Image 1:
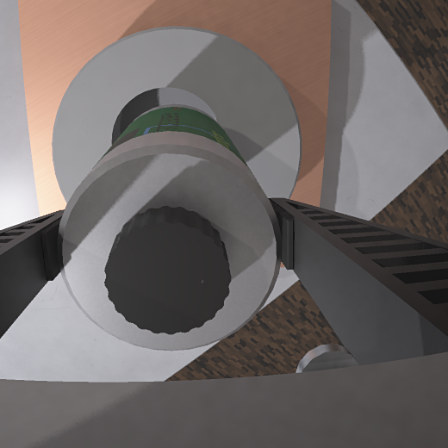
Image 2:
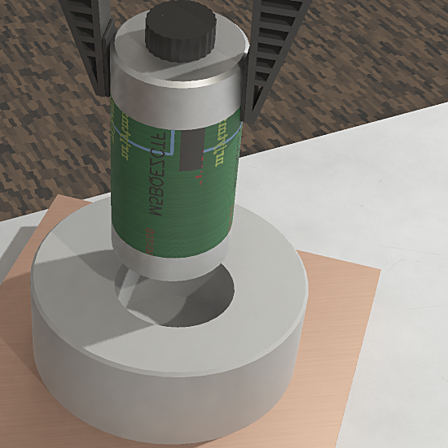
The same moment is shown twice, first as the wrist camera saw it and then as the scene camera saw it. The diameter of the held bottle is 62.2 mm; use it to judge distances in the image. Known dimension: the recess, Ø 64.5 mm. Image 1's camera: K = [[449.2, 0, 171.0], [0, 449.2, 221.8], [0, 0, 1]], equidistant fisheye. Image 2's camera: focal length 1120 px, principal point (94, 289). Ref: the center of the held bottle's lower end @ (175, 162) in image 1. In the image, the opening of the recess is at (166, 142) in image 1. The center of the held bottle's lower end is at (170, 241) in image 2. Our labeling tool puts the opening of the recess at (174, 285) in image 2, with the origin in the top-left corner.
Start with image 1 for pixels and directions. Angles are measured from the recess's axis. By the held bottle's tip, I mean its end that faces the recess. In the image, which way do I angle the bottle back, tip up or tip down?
Tip up

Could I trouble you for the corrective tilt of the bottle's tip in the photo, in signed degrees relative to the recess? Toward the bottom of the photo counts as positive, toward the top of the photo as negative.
-4°

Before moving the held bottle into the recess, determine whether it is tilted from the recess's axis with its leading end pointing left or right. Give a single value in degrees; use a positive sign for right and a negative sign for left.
0
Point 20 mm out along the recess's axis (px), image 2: (176, 257)
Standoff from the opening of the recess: 25.8 mm
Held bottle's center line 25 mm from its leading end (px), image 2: (172, 206)
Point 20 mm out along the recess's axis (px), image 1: (165, 151)
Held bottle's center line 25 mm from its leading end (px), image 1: (174, 173)
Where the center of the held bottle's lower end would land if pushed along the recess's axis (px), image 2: (167, 277)
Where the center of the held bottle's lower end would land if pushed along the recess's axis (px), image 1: (175, 149)

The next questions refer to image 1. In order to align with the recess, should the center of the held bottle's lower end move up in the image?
Yes

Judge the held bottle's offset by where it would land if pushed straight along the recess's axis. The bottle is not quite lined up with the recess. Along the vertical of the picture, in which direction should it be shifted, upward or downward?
Upward
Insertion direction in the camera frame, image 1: [0.02, -0.41, 0.91]

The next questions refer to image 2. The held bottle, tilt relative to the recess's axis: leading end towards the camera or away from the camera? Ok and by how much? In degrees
4 degrees away
